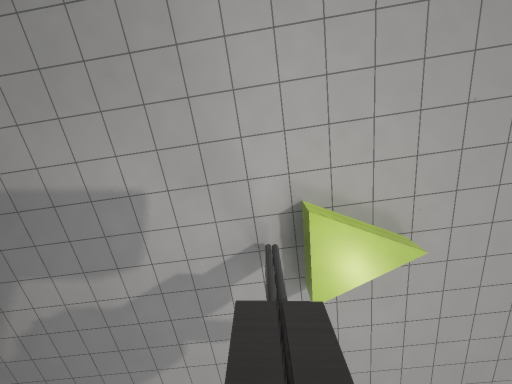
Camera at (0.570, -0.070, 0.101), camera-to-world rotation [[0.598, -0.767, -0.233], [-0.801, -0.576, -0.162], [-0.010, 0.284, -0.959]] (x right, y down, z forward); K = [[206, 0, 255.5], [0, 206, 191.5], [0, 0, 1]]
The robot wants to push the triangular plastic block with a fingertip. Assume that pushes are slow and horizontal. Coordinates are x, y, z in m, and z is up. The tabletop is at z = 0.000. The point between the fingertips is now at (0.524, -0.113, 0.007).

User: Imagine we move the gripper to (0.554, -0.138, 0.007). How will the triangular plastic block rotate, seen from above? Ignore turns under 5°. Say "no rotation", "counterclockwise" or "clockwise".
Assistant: clockwise
